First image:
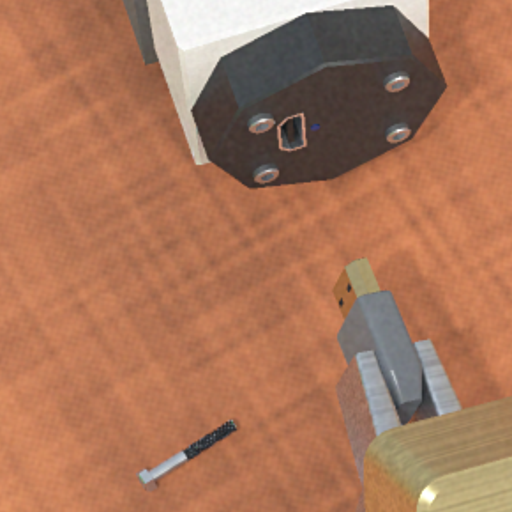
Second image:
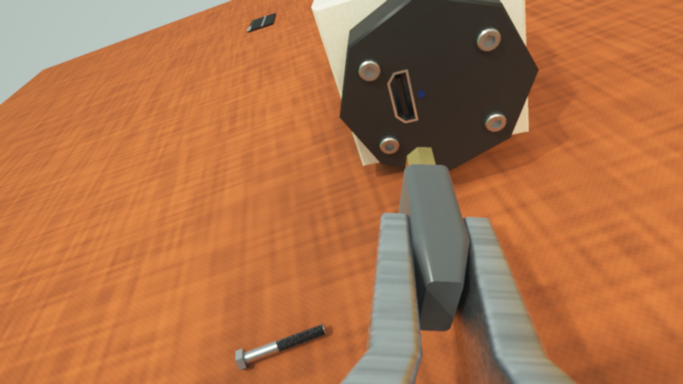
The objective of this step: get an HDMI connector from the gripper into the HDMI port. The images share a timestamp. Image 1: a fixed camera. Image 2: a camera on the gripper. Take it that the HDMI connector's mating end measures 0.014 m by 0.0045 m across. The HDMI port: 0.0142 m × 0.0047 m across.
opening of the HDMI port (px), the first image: (291, 133)
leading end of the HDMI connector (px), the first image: (347, 275)
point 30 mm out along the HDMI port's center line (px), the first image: (336, 256)
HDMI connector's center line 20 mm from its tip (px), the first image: (381, 358)
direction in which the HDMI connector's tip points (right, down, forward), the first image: [-0.37, -0.85, 0.37]
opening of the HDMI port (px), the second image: (402, 98)
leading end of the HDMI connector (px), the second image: (415, 175)
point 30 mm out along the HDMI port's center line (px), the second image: (409, 161)
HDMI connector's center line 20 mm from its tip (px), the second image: (427, 244)
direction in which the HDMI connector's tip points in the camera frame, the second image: [0.03, -0.62, 0.79]
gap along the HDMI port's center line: 34.9 mm
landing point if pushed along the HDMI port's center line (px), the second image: (405, 98)
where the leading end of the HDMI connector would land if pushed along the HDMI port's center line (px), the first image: (295, 132)

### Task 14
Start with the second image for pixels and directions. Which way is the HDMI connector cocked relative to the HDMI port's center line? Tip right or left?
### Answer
left

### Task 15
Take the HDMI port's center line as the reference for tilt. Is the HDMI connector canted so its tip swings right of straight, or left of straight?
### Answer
Left

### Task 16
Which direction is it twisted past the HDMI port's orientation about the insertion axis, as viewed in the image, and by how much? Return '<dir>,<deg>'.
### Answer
clockwise,18

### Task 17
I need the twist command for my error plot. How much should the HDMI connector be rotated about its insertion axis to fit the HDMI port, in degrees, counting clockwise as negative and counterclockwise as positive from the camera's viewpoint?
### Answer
18°
